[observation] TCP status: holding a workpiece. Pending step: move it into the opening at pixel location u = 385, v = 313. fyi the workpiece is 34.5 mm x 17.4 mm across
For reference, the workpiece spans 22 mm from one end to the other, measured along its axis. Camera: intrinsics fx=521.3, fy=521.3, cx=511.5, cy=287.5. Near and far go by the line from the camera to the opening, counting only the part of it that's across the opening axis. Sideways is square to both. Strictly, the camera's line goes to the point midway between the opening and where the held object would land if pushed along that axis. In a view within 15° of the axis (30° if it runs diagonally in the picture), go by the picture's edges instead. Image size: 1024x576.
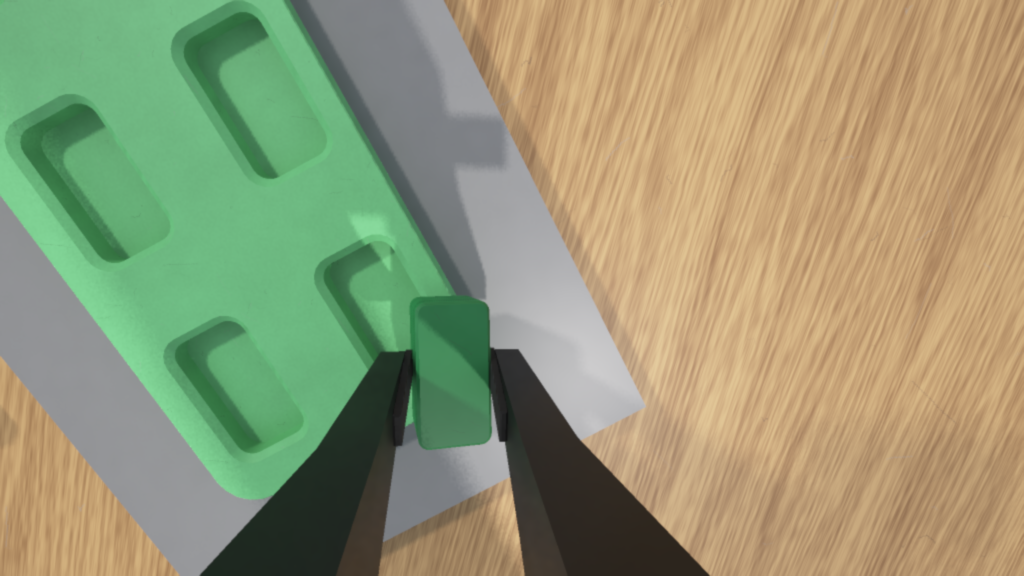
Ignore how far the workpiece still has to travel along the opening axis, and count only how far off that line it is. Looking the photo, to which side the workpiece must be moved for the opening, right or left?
Left

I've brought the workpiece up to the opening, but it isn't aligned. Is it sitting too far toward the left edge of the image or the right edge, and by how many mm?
The right edge, 19 mm

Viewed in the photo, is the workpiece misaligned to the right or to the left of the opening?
Right

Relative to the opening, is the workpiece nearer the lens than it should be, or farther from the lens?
Farther

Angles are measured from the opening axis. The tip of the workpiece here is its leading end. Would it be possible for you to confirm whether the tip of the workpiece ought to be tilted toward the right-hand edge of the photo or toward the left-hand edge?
It ought to be tilted toward the right-hand edge.

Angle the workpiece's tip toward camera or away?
toward

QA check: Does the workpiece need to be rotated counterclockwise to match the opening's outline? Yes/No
Yes

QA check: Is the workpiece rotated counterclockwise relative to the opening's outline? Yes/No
No
